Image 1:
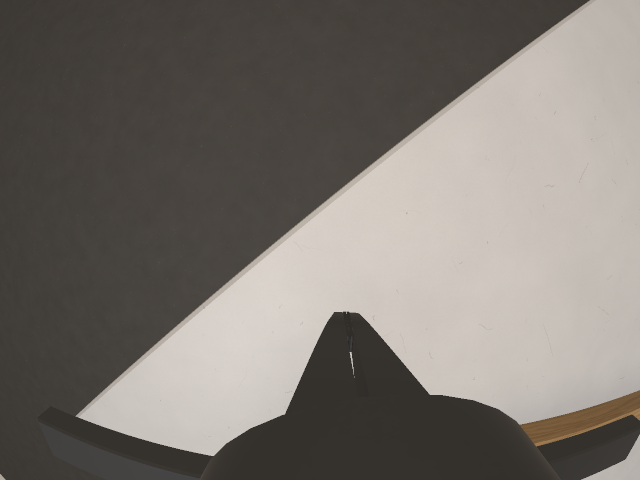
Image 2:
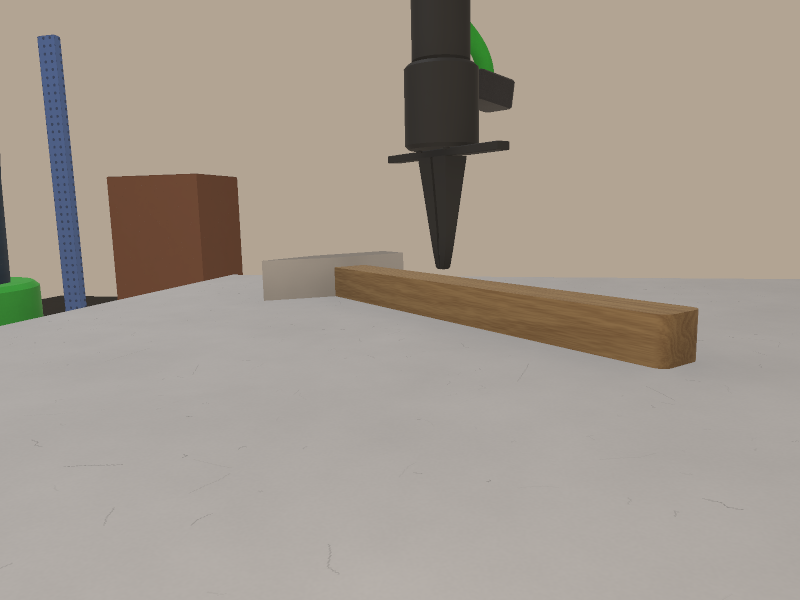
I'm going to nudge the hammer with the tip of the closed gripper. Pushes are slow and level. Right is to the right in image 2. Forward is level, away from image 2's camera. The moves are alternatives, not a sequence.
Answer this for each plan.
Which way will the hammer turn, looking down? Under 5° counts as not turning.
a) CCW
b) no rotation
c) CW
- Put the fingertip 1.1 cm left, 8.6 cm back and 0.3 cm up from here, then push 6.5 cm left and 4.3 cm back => c
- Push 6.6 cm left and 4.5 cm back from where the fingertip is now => a
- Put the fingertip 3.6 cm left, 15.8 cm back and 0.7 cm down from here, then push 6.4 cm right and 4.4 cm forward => a
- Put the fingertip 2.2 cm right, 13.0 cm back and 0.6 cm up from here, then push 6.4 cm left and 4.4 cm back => c
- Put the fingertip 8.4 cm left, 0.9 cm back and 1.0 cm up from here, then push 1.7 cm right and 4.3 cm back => b
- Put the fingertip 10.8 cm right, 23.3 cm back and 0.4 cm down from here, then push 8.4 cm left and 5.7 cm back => c
